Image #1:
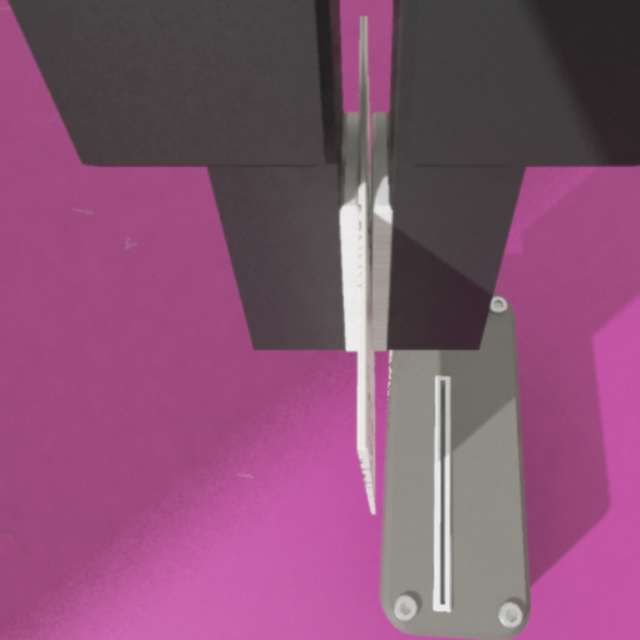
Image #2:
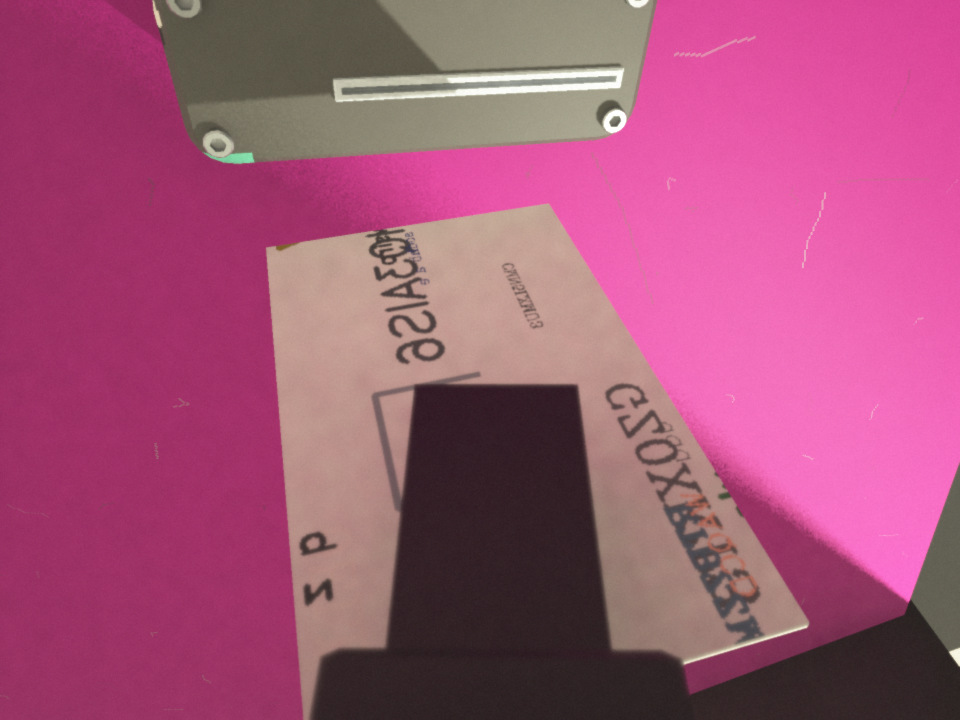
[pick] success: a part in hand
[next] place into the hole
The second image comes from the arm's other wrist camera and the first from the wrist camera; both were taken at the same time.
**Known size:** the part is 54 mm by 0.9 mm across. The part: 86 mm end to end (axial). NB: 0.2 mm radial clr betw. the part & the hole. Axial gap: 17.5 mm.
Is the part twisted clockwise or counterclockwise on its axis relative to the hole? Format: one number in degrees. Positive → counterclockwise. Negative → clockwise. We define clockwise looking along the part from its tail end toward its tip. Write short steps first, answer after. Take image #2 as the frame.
Across its tip, its midline runs from x=274, y=247 to x=541, y=205
Matched to the hole, that would run from x=272, y=241 to x=540, y=212
So it's rolled about 3° counterclockwise
Final answer: 3
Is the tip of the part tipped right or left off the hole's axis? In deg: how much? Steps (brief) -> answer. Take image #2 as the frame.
Tip at x=412, y=226
30 mm back along its center line: x=449, y=331
If it were straight, that would be at x=443, y=329
The difference has a component of 4.6 px right
At about 6.3 px/mm, that's 4.6 / 6.3 = 0.7 mm
Its tail end leans asin(0.7 / 30) = 1° that way, so its tip points left
Final answer: Left, 1°
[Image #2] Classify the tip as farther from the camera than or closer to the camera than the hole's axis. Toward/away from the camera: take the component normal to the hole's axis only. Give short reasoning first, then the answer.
Tip at x=412, y=226, hole at x=484, y=84
Gap along the axis ≈ 17.5 mm
Pushed straight in, it lands at x=399, y=180
Its miss has a component of 51.5 px farther from the camera
Scale that way ≈ 4.69 px/mm
Offset = 51.5 / 4.69 = 11.0 mm
Final answer: Farther
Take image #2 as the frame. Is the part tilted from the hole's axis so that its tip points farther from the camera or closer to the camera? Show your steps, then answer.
If it were straight, the part would be seen about 33° from end-on
It's seen about 35° from end-on
Its tail end leans 35 - 33 = 2° farther from the camera, so its tip points closer to the camera
Final answer: Closer
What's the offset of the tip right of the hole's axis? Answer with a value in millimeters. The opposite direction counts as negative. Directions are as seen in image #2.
-23.0
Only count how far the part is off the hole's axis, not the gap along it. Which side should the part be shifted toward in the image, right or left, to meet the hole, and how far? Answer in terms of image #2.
Right, 23.0 mm
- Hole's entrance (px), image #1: x=442, y=483
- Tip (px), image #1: x=372, y=394
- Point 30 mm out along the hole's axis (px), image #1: x=459, y=462
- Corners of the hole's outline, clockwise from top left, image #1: x=440, y=383, x=445, y=383, x=445, y=600, x=439, y=600
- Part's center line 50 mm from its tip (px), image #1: x=369, y=317
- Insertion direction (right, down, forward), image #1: [0.00, 0.43, 0.90]
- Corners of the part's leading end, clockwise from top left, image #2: x=273, y=245, x=541, y=203, x=541, y=207, x=274, y=249
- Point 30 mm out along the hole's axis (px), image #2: x=528, y=158
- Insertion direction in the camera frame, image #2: [-0.23, -0.68, 0.70]
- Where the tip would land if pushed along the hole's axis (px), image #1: x=372, y=412
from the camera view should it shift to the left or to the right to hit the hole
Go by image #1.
to the right
